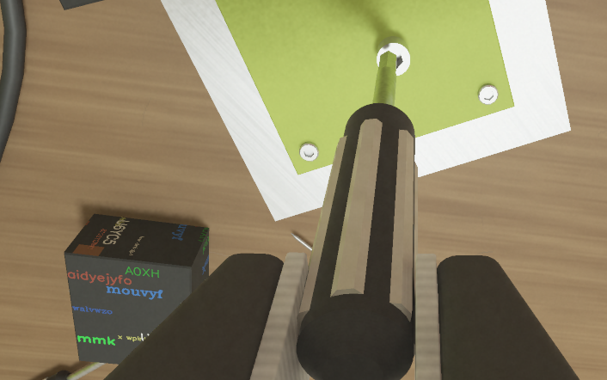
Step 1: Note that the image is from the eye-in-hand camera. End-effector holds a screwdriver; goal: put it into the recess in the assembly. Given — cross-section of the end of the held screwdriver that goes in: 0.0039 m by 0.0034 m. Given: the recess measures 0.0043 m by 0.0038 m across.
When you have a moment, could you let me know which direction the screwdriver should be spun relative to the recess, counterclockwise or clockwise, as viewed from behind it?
Counterclockwise

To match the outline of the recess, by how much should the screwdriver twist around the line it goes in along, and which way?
Anticlockwise, 18°.

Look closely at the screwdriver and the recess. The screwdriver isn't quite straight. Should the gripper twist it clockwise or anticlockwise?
anticlockwise

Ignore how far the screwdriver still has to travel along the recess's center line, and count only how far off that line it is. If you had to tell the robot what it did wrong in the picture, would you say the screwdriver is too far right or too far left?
I'd say it's too far left.

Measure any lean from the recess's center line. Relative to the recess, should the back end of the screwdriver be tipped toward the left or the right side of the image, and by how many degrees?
Toward the right side, 3 degrees

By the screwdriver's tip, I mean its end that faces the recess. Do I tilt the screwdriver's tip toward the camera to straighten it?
No.

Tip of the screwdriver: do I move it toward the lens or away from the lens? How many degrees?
Away from the lens, 2°

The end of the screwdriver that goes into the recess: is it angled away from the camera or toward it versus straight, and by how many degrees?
Toward the camera, 2°

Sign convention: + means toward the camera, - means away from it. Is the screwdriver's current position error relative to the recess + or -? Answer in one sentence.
The error is +.

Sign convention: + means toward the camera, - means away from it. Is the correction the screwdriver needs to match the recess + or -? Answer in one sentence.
The correction is -.

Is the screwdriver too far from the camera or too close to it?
Too close to the camera, by 2.0 mm.
